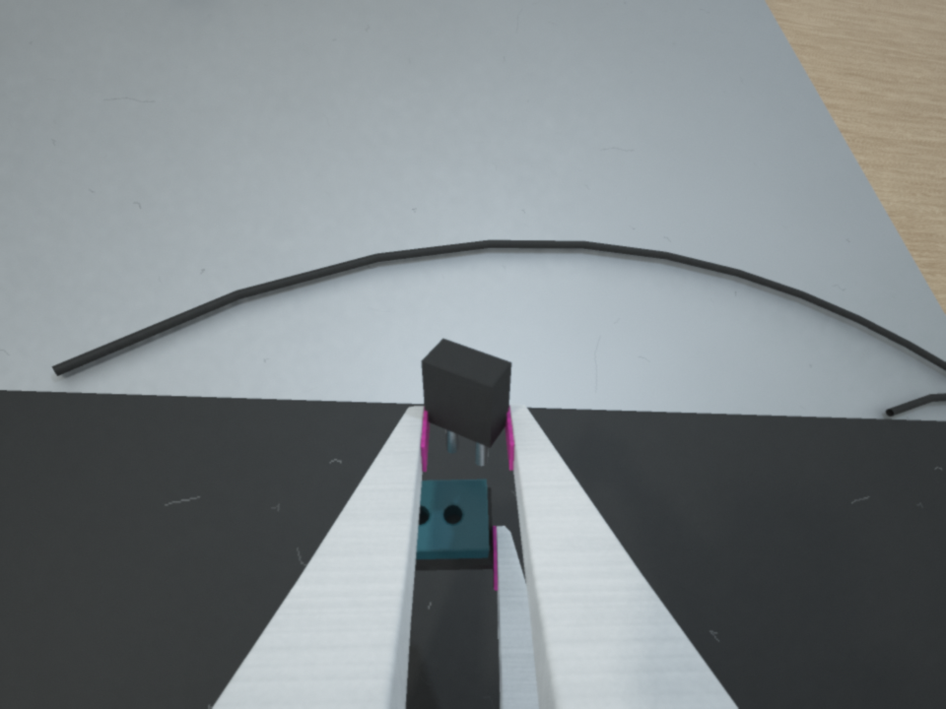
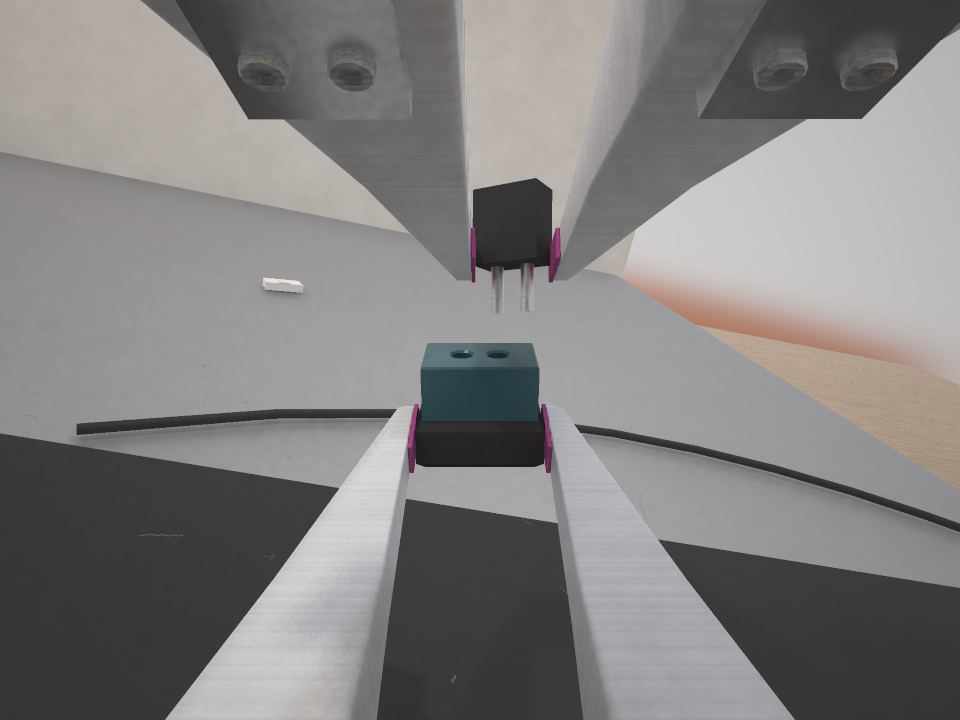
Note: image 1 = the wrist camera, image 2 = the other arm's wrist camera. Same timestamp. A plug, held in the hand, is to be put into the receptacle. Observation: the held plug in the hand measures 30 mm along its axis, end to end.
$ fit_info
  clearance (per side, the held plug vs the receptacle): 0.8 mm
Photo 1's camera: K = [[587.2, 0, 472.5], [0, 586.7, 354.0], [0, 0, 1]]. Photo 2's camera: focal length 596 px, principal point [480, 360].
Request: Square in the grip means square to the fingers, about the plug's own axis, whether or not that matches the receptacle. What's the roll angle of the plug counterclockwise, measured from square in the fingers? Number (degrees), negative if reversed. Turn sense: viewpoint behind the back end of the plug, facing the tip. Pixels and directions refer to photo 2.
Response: -30.1

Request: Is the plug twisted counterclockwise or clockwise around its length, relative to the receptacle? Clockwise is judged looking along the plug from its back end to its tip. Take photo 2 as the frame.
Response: Clockwise

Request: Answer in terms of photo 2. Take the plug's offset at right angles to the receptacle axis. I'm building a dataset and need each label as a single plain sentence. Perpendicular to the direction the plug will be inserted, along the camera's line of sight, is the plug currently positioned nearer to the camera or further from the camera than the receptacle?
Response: It is positioned further from the camera.

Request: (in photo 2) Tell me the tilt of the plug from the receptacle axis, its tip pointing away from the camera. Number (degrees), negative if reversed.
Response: -22.6

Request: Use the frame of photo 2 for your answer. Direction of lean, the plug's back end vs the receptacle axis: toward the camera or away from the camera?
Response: Away
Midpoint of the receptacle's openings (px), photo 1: [436, 514]
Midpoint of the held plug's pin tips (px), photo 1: [466, 454]
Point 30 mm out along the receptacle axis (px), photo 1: [428, 481]
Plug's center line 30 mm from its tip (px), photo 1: [466, 361]
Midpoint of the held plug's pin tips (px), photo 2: [511, 312]
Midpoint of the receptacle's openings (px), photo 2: [479, 354]
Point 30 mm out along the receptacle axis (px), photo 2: [479, 217]
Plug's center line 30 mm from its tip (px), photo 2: [512, 189]
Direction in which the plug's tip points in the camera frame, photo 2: [-0.01, 1.00, -0.05]
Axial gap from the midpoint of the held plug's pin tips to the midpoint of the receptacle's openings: 6.1 mm
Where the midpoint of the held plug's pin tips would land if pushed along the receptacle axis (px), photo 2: [511, 336]
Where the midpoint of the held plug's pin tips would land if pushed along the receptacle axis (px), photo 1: [466, 462]
